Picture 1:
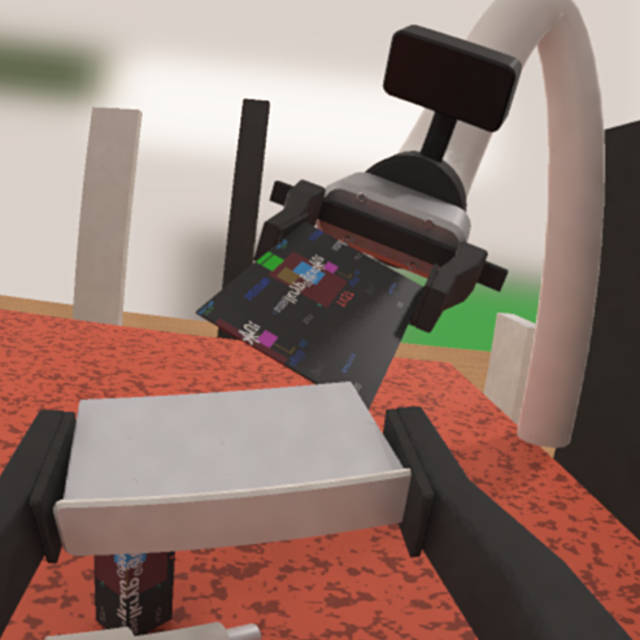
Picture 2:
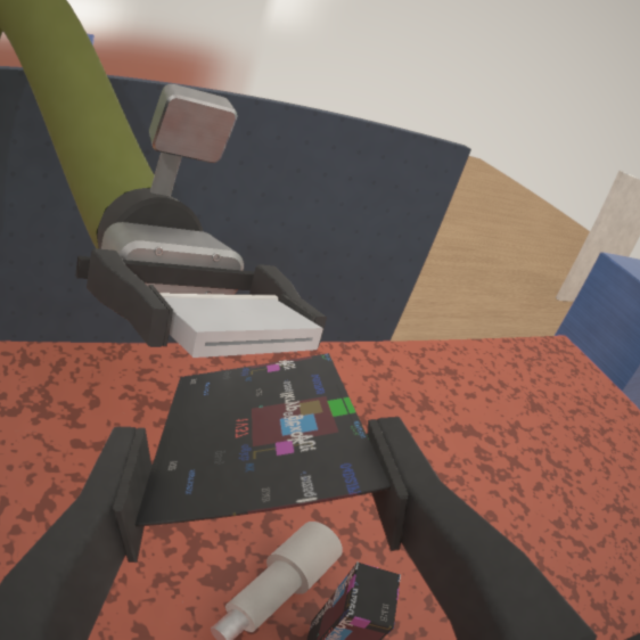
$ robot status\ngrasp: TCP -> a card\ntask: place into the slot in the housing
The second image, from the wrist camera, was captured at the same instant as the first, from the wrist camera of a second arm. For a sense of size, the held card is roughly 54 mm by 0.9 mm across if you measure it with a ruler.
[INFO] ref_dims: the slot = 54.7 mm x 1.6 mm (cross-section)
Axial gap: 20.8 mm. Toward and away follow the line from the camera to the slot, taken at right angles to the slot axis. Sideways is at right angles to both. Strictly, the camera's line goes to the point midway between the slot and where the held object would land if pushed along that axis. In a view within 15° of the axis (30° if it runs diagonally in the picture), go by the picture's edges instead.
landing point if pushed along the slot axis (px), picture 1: (296, 403)
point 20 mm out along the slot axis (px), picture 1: (210, 370)
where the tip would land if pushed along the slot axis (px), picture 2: (224, 342)
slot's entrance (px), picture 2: (263, 341)
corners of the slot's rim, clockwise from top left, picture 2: (206, 342), (312, 337), (311, 341), (206, 346)
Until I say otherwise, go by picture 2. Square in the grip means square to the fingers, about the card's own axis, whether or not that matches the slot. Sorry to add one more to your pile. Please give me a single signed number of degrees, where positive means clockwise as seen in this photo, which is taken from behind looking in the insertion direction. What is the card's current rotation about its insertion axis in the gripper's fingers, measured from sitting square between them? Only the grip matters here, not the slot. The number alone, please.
-8
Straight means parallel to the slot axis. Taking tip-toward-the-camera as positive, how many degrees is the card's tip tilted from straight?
-32 degrees
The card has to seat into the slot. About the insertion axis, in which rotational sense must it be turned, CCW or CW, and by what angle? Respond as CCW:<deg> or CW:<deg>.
CW:21
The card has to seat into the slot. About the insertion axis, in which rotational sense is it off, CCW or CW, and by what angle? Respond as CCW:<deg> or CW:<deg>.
CCW:21
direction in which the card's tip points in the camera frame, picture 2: [-0.10, -0.22, 0.97]
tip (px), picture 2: (254, 366)
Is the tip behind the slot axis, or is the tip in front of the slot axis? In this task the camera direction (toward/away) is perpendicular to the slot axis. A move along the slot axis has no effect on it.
in front
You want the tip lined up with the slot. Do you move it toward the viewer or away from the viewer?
away
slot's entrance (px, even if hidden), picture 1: (218, 411)
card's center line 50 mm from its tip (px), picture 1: (336, 290)
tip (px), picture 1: (279, 362)
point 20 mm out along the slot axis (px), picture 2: (292, 363)
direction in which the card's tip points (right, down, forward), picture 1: [-0.39, 0.37, -0.84]
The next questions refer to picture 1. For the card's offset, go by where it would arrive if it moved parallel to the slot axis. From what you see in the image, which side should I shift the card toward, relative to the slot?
The left
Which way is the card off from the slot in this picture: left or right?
right
